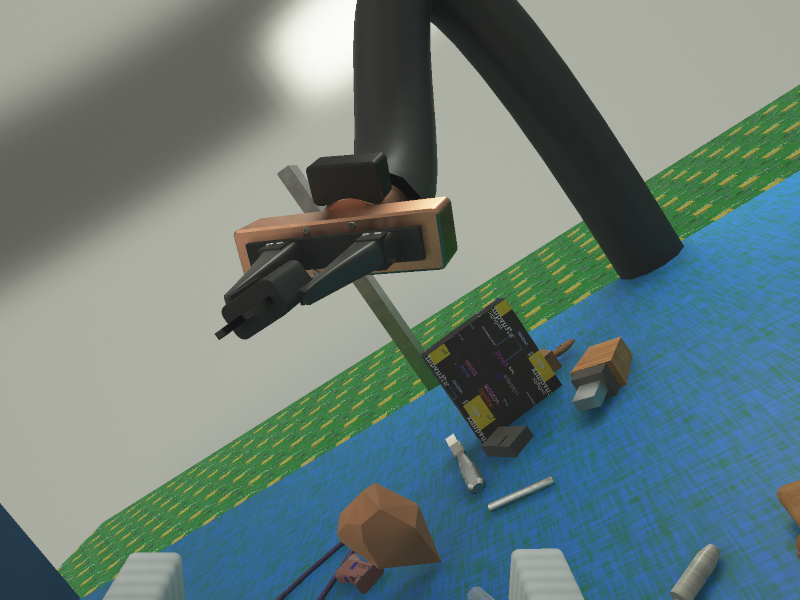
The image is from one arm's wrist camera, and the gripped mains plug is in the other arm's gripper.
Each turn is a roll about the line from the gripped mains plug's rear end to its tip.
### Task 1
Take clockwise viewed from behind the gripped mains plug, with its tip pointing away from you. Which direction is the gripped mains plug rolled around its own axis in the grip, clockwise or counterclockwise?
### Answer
Clockwise

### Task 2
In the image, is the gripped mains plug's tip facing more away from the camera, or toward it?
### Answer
Toward
